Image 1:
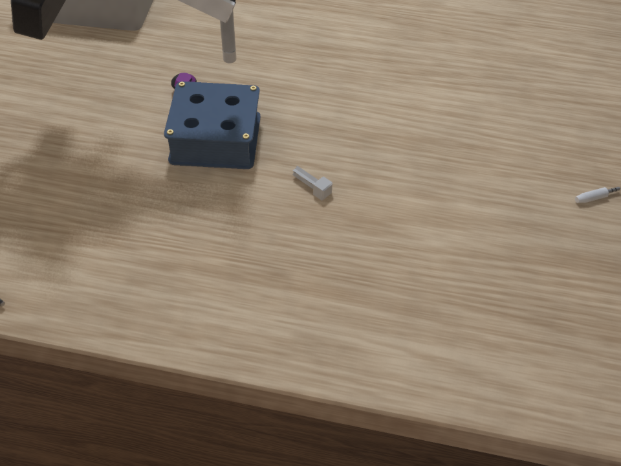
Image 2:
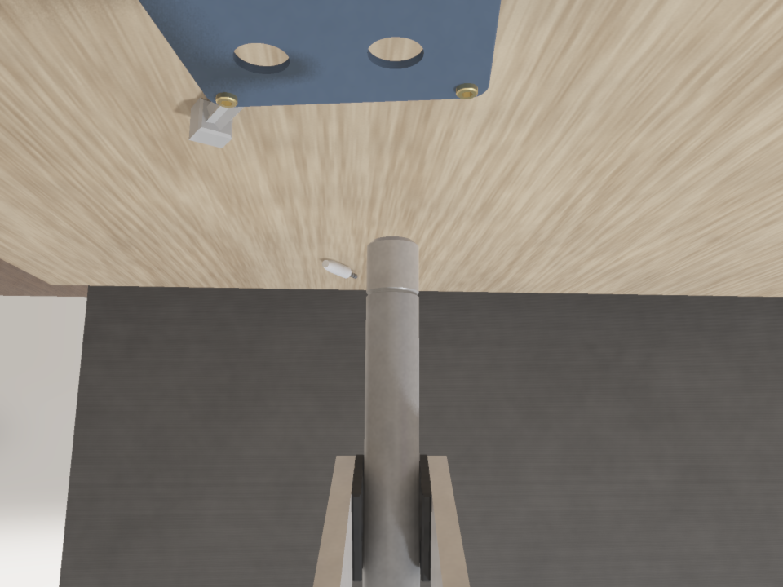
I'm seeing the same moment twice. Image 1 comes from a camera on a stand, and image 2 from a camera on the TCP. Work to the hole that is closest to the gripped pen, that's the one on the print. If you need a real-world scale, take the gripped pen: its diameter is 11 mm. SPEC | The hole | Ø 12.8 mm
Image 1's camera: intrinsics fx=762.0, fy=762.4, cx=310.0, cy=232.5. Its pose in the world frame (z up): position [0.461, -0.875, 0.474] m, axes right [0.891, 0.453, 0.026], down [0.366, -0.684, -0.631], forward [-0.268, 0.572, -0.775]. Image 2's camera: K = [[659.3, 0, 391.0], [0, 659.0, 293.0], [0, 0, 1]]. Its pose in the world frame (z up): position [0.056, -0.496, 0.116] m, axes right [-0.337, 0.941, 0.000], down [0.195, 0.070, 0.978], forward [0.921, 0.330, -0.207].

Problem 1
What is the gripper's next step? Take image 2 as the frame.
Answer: It's lined up and straight, so push it straight in.
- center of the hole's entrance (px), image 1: [232, 100]
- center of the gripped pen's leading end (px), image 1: [229, 59]
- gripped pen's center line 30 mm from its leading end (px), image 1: [227, 29]
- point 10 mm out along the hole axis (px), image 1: [231, 91]
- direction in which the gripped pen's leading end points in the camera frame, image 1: [-0.02, 0.63, 0.78]
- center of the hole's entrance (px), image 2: [395, 53]
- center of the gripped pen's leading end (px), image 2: [392, 242]
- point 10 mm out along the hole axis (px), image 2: [395, 94]
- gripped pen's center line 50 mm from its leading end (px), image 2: [391, 486]
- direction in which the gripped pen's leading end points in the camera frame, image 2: [0.01, -0.98, 0.21]
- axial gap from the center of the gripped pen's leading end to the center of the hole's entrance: 44.1 mm
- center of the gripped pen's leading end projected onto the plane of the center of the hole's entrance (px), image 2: [392, 54]
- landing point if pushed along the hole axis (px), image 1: [232, 101]

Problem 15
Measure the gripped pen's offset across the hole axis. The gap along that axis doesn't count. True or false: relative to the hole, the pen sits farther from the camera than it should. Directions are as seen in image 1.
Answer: False

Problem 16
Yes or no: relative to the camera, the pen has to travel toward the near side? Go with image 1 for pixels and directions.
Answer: No
